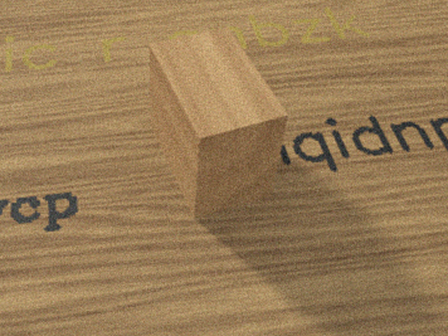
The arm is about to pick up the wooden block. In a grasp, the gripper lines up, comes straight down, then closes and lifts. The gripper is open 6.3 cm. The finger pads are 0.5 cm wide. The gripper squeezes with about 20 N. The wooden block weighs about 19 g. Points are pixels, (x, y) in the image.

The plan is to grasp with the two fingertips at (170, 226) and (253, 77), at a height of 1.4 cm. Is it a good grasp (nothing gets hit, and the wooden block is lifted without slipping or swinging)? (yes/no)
yes
